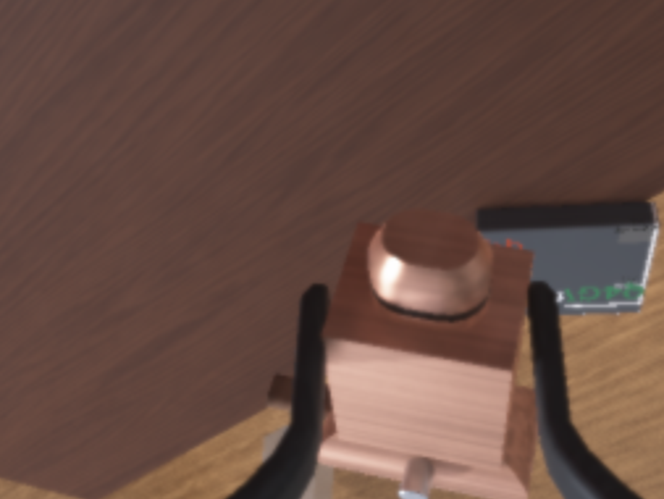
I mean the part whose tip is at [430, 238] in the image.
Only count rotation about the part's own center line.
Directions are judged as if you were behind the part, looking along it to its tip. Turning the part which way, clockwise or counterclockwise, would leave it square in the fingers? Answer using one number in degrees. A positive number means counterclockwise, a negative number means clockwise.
-13
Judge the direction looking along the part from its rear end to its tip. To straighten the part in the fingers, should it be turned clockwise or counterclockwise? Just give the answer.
clockwise
